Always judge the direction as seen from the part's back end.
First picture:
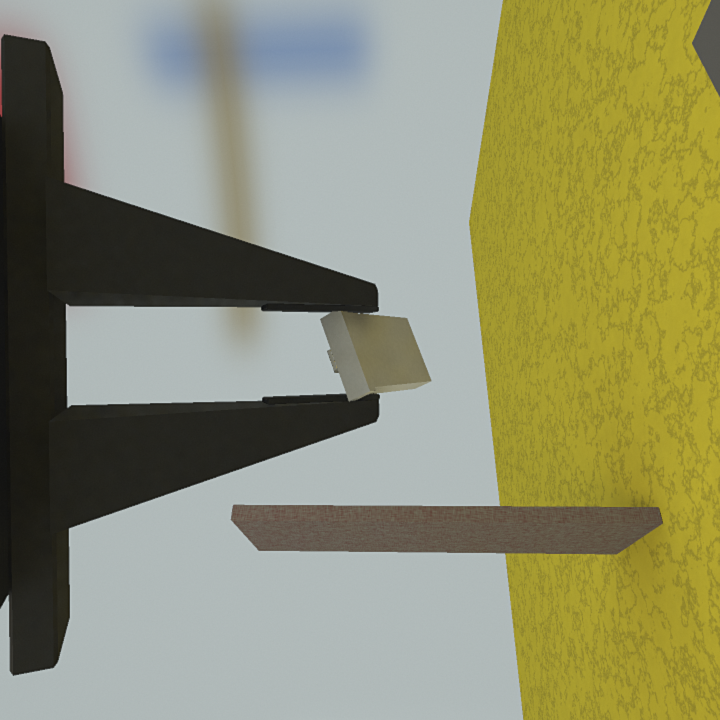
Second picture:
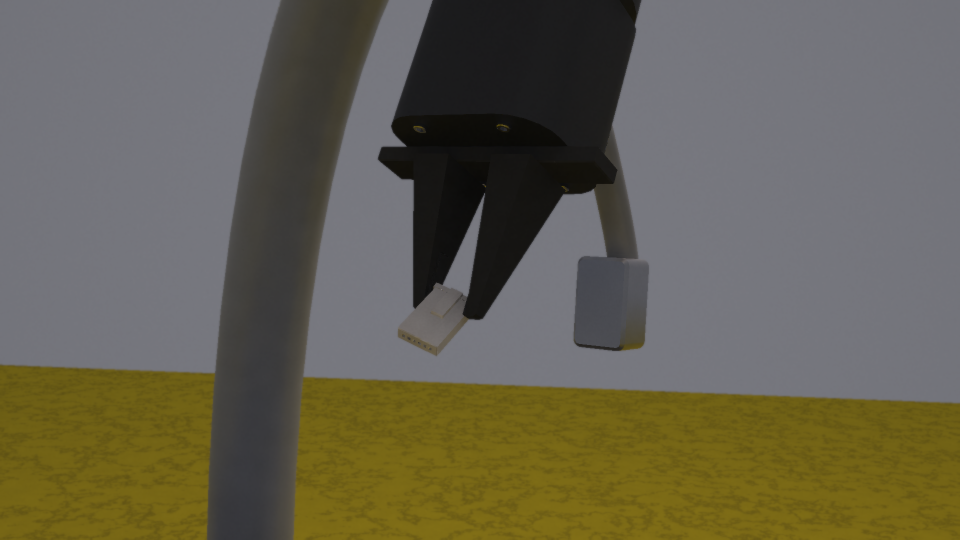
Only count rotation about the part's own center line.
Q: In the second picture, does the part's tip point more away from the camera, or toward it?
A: Toward
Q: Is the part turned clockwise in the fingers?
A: No
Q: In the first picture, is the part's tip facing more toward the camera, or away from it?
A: Away
